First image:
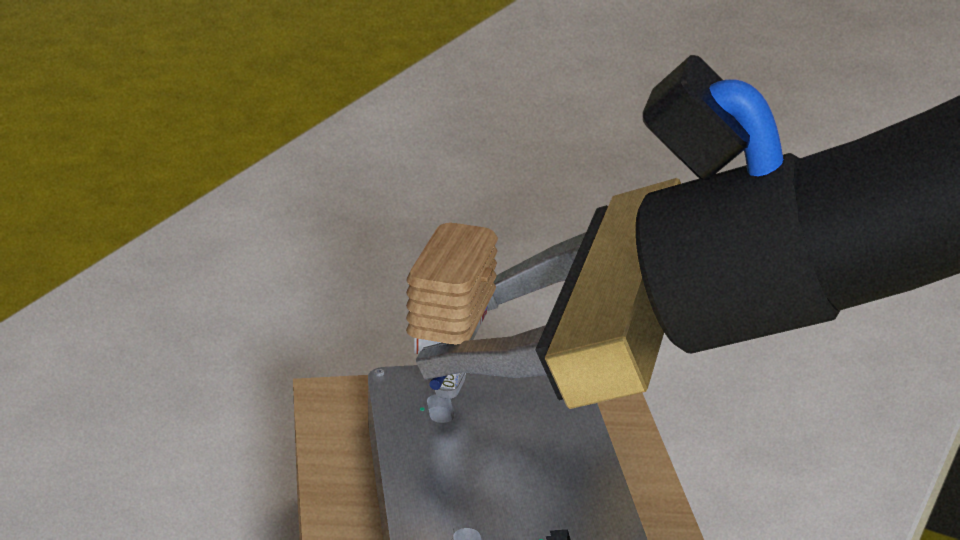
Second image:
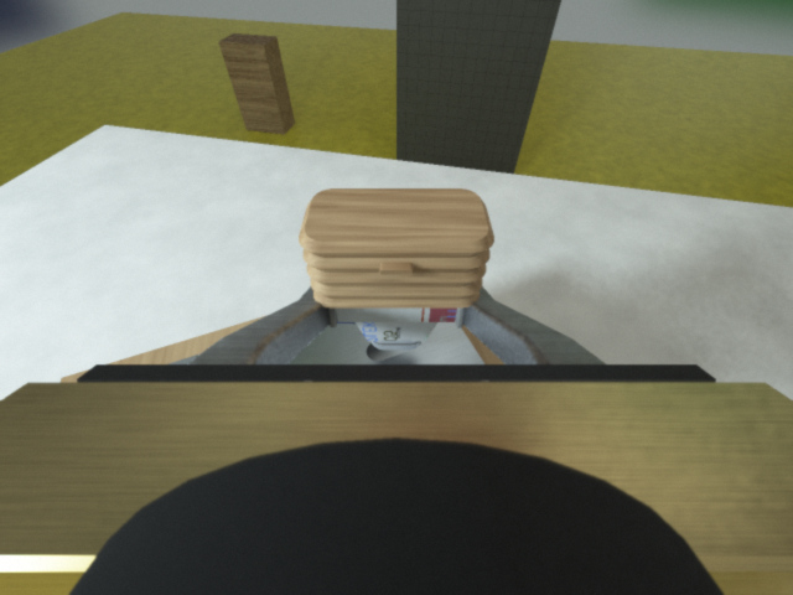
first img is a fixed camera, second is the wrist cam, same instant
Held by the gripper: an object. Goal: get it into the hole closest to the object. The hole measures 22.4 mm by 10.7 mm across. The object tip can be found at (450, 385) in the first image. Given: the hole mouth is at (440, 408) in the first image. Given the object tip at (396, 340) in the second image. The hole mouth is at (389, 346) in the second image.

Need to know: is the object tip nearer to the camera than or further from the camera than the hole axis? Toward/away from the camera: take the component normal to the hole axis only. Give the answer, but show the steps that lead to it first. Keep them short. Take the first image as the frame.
The first image: lower end at (450, 385), hole at (440, 408)
The second image: lower end at (396, 340), hole at (389, 346)
Let g be the gap along the axis, d the offset away from the first image's camera, and s the offset to the right in the first image
s ≈ 4.2 mm
In the first image it looks 9.9 mm out along the axis: 0.82 g + 0.57 d = 9.9
In the second image it looks 3.0 mm across the axis (right is positive): 0.97 d + 0.23 s = 3.0
Solving: g = 10.6 mm, d = 2.1 mm
=> Further

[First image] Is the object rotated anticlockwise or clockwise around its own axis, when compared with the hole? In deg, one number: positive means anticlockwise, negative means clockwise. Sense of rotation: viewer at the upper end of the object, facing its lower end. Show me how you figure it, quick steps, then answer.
Across its lower end, its midline runs from (439, 383) to (461, 387)
Matched to the hole, that would run from (439, 386) to (461, 385)
So it's rolled about 23° clockwise
=> -23

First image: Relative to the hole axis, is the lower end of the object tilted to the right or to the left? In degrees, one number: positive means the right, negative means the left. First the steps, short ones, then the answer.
Lower end at (450, 385)
50 mm back along its center line: (452, 287)
If it were straight, that would be at (452, 287)
The difference has a component of 0.0 px to the right
At about 2.36 px/mm, that's 0.0 / 2.36 = 0.0 mm
Its upper end leans asin(0.0 / 50) = 0° that way
=> 0

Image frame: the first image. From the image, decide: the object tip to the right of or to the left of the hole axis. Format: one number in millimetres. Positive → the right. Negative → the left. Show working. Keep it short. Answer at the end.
Lower end at (450, 385), hole at (440, 408)
Gap along the axis ≈ 10.6 mm
Pushed straight in, it lands at (449, 405)
Its miss has a component of 9.4 px to the right
Scale that way ≈ 2.26 px/mm
Offset = 9.4 / 2.26 = 4.2 mm
=> +4.2
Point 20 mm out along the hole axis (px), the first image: (441, 370)
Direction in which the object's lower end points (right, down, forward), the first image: [-0.03, 0.87, 0.49]
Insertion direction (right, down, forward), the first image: [-0.03, 0.87, 0.49]
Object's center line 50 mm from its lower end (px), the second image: (396, 255)
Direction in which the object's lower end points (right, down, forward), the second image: [0.00, 0.65, 0.76]
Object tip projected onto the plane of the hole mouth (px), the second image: (396, 353)

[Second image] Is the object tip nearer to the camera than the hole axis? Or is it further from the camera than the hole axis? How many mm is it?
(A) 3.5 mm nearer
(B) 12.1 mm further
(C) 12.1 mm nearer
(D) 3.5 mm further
A

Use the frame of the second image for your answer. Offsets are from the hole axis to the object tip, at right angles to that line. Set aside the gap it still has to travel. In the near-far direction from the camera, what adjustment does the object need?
Move it farther from the camera.
